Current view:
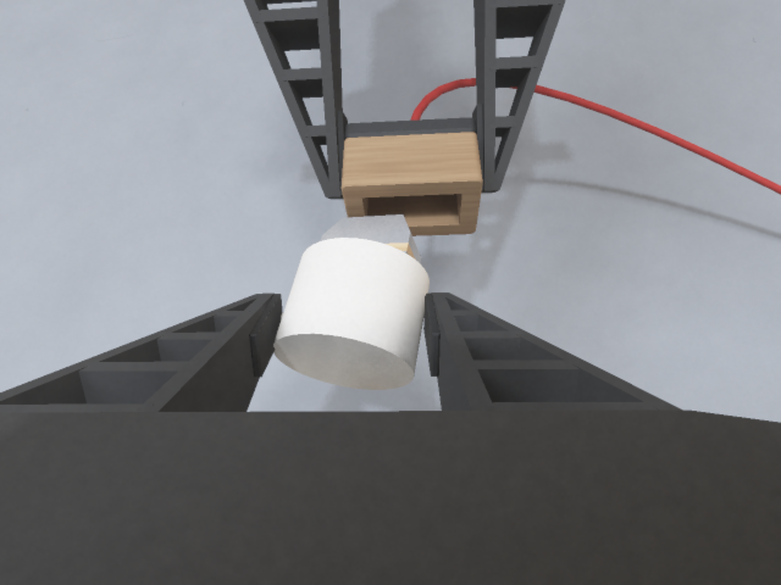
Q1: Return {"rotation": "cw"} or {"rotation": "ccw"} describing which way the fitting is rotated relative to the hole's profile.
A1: {"rotation": "ccw"}
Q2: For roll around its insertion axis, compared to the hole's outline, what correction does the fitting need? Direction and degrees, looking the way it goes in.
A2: Clockwise 13.9°
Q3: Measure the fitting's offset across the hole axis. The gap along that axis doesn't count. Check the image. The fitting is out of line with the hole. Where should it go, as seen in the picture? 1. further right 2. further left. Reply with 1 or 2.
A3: 1
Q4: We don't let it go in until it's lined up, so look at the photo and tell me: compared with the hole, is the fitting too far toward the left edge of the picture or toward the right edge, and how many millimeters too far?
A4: Toward the left edge, 9.4 mm
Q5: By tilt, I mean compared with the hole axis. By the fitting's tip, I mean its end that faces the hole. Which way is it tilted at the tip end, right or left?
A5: right
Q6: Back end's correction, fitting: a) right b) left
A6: a
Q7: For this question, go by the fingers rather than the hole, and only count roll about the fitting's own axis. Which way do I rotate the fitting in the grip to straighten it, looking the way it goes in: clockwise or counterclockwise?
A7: clockwise
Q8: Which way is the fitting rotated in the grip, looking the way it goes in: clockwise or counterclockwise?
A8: counterclockwise
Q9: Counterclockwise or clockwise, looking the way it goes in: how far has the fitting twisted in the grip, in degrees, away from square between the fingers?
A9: counterclockwise, 17.1 degrees
